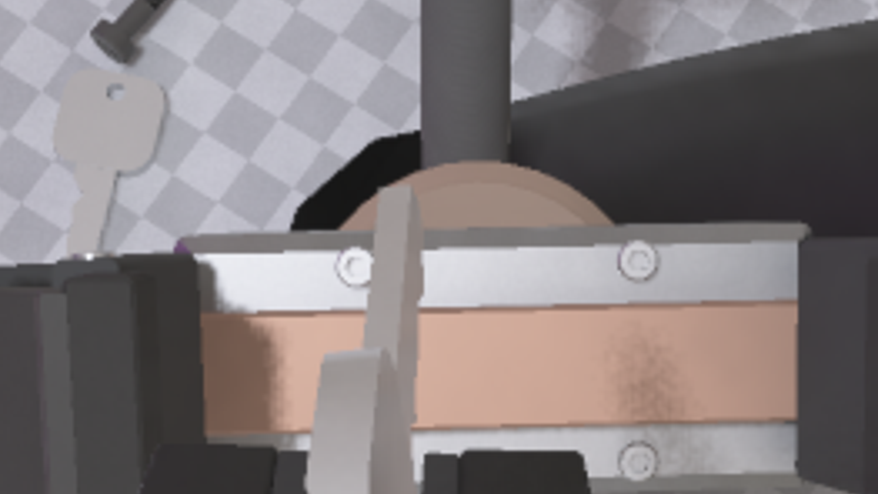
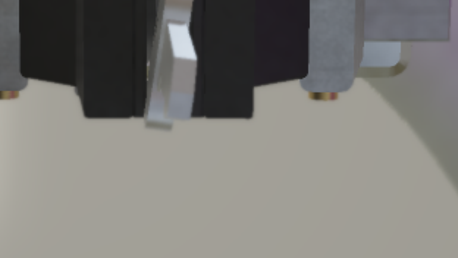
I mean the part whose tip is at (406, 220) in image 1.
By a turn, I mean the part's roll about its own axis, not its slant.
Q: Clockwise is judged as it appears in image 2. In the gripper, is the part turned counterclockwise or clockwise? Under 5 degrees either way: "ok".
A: clockwise

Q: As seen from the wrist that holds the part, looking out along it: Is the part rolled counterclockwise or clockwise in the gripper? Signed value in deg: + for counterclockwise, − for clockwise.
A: 8

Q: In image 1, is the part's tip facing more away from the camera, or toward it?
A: away

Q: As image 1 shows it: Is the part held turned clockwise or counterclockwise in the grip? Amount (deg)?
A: counterclockwise, 8 degrees
